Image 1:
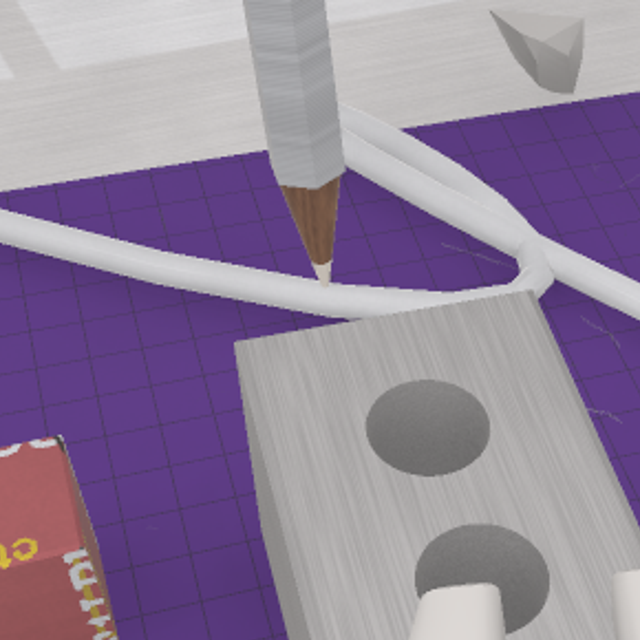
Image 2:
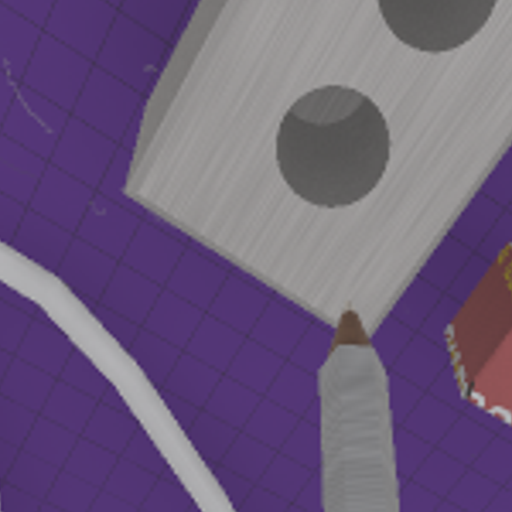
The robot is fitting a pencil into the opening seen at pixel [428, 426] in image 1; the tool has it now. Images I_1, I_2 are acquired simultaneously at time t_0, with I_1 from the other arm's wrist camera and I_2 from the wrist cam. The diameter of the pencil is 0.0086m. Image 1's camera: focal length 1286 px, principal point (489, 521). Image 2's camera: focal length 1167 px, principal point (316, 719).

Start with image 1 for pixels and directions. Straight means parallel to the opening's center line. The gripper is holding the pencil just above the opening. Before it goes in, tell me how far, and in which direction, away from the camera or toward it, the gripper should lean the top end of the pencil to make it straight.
5 degrees, toward the camera
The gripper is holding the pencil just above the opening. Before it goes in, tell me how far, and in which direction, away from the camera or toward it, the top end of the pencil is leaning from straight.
5 degrees, away from the camera
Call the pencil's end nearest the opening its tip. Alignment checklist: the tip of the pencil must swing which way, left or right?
left
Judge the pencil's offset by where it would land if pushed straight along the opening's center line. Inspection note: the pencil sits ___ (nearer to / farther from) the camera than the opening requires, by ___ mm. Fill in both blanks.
Farther from, 9 mm
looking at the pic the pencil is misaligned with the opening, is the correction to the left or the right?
to the right
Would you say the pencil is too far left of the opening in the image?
Yes
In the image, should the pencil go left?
No
